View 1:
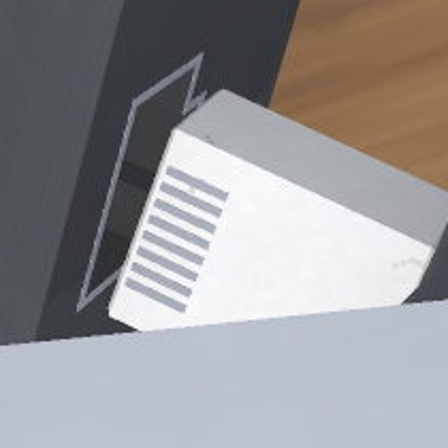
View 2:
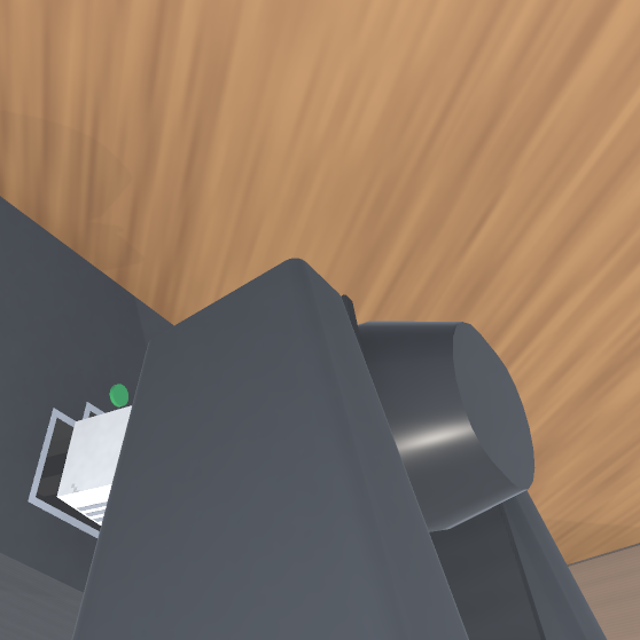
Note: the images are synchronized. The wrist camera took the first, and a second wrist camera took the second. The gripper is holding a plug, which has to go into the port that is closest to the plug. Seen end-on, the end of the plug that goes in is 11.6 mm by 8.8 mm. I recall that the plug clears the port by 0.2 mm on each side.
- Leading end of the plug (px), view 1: [163, 198]
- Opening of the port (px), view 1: [140, 179]
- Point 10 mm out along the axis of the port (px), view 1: [304, 252]
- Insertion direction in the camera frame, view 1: [-0.92, -0.36, 0.16]
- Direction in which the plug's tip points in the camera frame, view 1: [-0.91, -0.40, 0.09]
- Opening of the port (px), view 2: [97, 485]
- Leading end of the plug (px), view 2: [110, 490]
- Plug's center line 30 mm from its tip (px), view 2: [450, 414]
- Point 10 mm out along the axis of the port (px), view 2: [185, 467]
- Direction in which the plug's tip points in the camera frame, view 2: [-0.78, 0.34, 0.53]
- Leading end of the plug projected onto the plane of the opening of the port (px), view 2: [96, 493]
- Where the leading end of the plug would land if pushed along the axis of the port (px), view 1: [134, 185]

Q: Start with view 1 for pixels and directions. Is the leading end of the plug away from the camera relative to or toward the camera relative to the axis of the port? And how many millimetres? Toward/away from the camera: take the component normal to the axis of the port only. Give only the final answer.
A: Toward, 0.6 mm

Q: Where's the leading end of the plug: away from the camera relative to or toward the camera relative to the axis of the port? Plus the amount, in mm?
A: Toward, 0.6 mm

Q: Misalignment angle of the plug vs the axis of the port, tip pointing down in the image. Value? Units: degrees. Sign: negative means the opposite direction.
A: -1

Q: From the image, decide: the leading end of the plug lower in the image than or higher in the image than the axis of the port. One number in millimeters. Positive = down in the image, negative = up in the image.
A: 0.4

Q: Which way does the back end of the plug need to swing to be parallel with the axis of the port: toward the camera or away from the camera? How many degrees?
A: Toward, 5°

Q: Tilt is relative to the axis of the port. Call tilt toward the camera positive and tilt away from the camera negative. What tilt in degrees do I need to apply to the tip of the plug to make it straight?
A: -5°

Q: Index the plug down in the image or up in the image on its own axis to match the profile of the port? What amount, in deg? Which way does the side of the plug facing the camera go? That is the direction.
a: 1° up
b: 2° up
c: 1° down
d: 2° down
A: d

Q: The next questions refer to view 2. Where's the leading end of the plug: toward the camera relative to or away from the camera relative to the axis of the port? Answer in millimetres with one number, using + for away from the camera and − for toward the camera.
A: -0.3

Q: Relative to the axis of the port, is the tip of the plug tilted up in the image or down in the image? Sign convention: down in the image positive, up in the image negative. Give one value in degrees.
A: 1

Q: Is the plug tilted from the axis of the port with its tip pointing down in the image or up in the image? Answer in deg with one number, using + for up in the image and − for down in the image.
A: -1
